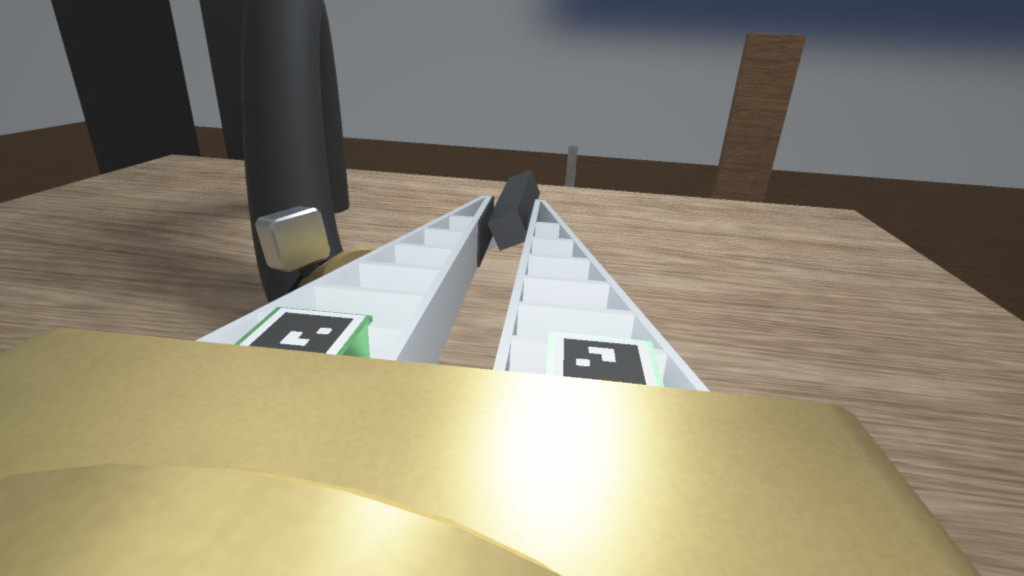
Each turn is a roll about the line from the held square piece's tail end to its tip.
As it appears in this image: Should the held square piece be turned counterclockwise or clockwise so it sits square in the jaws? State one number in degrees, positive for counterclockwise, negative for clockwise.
-25.3
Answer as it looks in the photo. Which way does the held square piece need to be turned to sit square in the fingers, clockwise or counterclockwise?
clockwise
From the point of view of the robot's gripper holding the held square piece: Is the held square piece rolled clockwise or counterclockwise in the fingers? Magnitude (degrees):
25.3° counterclockwise
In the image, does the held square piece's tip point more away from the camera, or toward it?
away
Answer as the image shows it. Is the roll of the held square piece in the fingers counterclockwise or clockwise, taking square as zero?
counterclockwise
